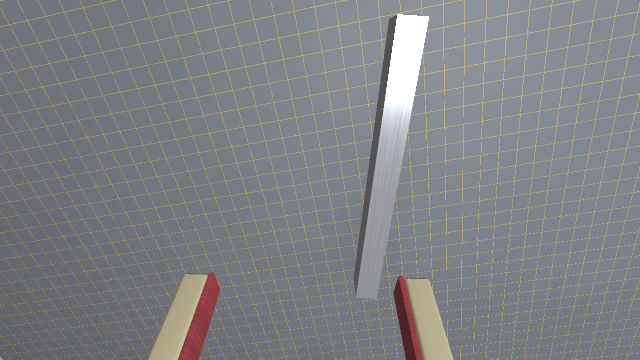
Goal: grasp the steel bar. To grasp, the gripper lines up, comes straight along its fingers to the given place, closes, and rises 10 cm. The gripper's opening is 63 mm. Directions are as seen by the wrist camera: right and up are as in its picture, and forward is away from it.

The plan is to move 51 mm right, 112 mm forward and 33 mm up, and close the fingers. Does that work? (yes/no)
yes

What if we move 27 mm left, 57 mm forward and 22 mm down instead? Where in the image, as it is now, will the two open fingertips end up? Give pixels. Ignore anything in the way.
[204, 285] and [319, 287]

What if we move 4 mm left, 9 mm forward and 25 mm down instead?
[216, 336] and [379, 340]

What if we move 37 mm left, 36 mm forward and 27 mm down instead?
[167, 310] and [299, 313]

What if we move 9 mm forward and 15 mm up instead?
[226, 233] and [389, 236]

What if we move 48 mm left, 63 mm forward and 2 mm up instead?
[171, 238] and [281, 240]

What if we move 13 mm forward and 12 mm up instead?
[229, 238] and [387, 241]

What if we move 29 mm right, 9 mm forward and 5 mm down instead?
[301, 285] and [465, 288]
